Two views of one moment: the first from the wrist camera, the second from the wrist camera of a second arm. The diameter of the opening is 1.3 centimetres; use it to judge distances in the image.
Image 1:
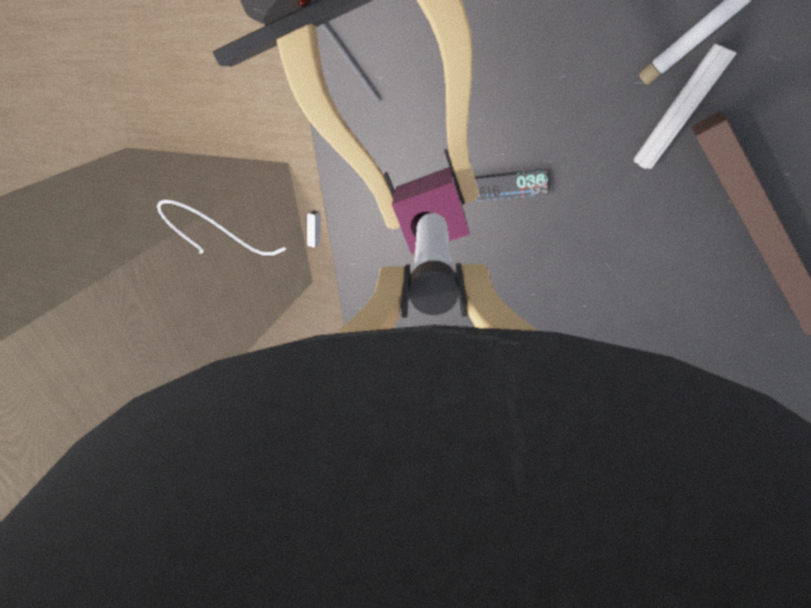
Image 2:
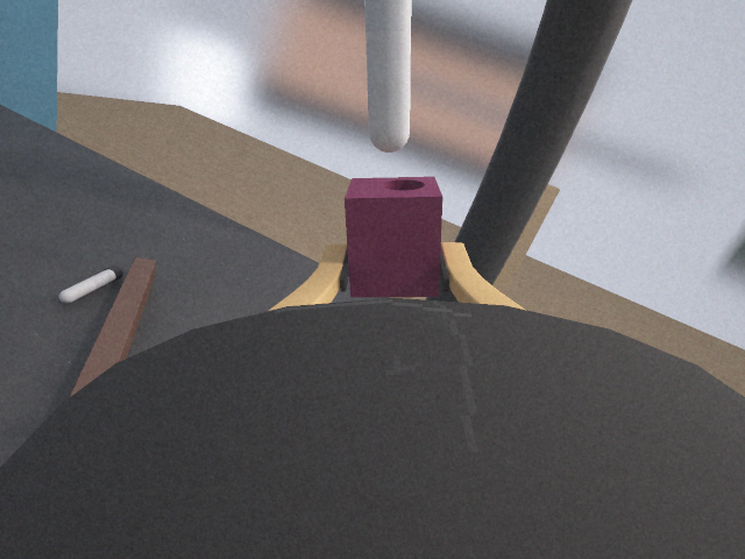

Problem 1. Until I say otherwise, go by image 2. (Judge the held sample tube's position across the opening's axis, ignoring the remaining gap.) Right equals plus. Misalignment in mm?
-4.0 mm
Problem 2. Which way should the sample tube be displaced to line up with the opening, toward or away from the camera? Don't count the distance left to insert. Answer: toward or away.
away
